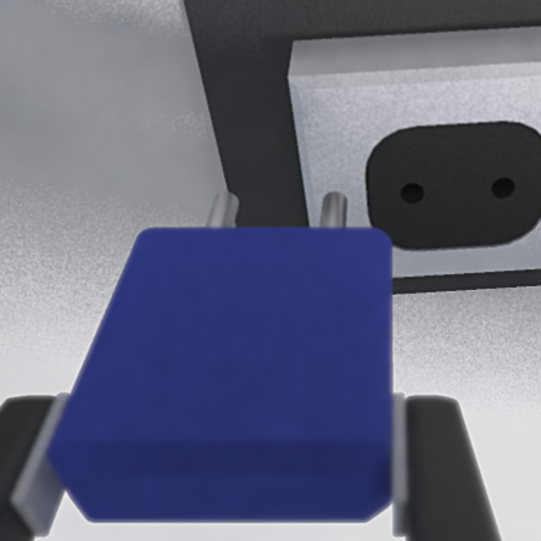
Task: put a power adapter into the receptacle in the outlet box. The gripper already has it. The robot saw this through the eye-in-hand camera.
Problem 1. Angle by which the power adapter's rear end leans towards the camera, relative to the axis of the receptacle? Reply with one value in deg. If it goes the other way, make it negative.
-1
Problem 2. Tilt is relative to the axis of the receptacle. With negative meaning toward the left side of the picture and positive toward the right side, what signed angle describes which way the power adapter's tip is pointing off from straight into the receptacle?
+3°
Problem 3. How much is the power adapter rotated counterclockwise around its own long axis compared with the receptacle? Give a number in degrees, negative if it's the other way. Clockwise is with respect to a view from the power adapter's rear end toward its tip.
-2
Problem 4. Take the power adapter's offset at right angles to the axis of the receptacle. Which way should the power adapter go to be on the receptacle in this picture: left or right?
right
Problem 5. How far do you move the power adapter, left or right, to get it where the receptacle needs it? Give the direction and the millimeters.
33.7 mm right
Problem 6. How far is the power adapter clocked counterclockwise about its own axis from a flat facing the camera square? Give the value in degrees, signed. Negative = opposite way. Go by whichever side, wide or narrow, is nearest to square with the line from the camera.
15
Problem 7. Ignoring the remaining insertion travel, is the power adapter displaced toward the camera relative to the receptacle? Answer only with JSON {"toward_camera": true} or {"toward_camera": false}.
{"toward_camera": true}
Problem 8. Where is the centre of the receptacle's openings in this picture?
(457, 190)
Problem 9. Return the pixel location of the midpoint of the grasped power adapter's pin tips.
(281, 200)
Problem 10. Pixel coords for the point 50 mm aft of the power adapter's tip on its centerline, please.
(235, 434)
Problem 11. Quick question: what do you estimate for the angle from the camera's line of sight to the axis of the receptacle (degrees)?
33 degrees
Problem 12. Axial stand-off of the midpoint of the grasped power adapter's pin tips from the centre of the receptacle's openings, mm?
19.7 mm
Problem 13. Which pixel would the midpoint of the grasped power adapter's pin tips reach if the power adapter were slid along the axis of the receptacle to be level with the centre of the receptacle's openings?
(288, 144)
